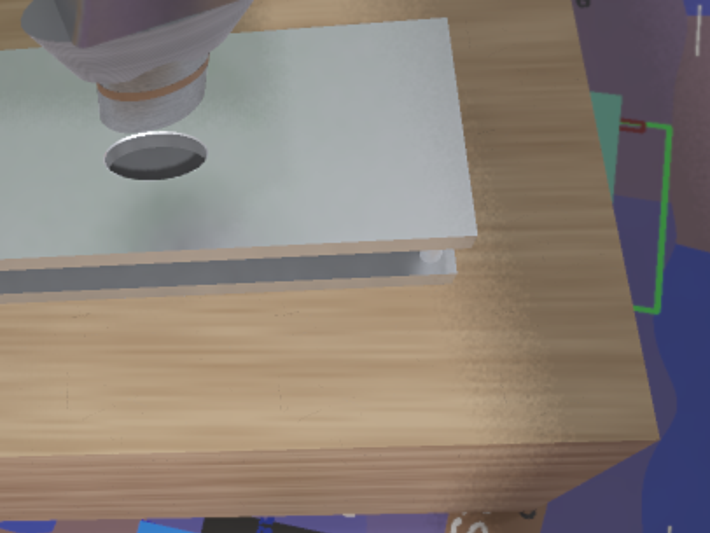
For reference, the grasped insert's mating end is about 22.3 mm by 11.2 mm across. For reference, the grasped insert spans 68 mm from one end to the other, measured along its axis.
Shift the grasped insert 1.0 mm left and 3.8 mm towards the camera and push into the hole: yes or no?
No. That move goes the wrong way. Swing the grasped insert's top 5.9 degrees left and 5.2 degrees away from the camera, pivoting on its bottom. Roll it 20.6 degrees clockwise, as seen from its top. Shift the grasped insert 1.0 mm left and 3.8 mm away from the camera. Then slide it straight in.
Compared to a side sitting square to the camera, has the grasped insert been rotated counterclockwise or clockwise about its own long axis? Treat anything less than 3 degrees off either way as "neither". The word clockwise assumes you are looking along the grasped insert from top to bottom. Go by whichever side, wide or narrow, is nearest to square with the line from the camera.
Counterclockwise
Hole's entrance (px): [155, 155]
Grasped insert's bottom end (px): [152, 106]
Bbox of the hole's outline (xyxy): [105, 132, 206, 179]
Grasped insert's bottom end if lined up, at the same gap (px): [145, 91]
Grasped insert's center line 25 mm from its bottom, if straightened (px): [137, 8]
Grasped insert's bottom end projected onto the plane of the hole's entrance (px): [161, 169]
